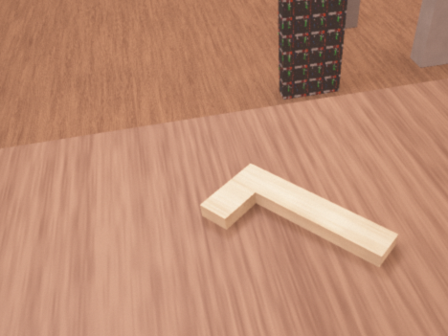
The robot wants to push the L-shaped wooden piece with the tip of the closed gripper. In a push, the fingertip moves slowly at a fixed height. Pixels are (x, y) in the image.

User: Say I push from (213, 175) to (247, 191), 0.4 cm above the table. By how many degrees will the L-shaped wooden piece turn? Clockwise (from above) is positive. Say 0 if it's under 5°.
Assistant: 0
